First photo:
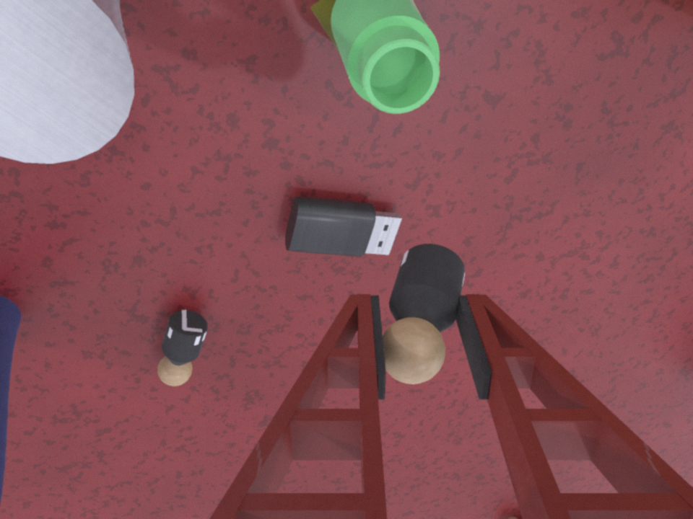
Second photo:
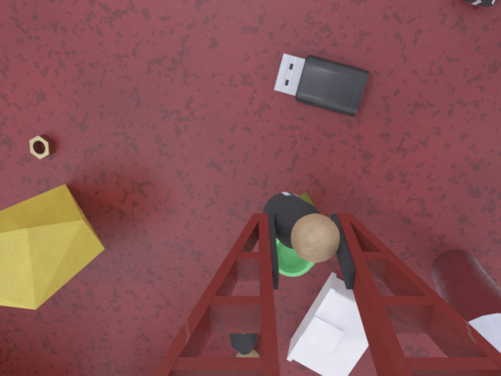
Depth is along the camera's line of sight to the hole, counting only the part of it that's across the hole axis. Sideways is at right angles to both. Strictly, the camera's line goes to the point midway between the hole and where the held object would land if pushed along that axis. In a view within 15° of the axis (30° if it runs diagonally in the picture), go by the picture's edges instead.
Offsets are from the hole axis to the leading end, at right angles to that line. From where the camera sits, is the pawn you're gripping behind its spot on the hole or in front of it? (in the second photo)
In front
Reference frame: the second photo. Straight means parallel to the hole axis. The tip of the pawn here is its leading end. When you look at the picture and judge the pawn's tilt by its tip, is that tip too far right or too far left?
The tip is too far left.
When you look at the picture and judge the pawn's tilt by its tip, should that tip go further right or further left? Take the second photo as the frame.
The tip should go further right.
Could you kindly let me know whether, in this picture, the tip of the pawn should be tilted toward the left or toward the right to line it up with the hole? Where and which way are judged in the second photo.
The tip should be tilted toward the right.
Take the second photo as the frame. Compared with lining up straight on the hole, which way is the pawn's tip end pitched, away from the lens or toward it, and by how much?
Away from the lens, 6°
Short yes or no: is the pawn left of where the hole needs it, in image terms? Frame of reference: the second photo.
Yes
